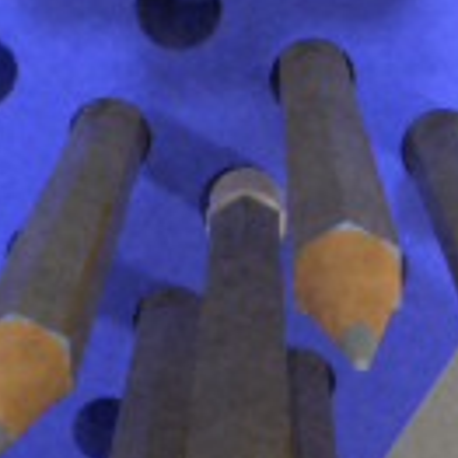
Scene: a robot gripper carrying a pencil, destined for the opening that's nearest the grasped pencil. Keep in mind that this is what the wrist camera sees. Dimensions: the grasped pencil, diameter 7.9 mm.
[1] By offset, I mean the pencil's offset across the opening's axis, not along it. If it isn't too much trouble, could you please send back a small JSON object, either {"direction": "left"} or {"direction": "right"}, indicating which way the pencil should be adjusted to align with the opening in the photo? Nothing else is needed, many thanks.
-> {"direction": "left"}

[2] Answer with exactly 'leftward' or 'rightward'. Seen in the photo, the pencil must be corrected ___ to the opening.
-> leftward

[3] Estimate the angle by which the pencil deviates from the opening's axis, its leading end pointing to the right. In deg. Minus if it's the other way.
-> 0.0

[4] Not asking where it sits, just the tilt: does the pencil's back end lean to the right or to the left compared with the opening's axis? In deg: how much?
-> 0.0°

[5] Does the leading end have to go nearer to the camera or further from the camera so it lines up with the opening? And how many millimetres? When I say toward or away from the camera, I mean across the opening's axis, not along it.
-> Further, 0.6 mm

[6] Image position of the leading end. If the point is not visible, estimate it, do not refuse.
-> (246, 200)

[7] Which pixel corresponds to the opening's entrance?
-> (240, 204)

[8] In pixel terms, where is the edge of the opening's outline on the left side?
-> (199, 203)

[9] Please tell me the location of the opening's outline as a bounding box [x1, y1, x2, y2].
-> [199, 165, 281, 243]

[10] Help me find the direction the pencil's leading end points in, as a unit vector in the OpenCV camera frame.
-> [0.03, -0.33, 0.94]

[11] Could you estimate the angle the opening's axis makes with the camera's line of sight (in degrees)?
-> 19.3°

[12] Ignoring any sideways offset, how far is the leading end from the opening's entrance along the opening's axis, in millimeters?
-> 0.1 mm

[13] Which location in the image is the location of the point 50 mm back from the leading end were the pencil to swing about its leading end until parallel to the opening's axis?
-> (240, 433)

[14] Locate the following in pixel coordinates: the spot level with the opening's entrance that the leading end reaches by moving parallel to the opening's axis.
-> (246, 199)
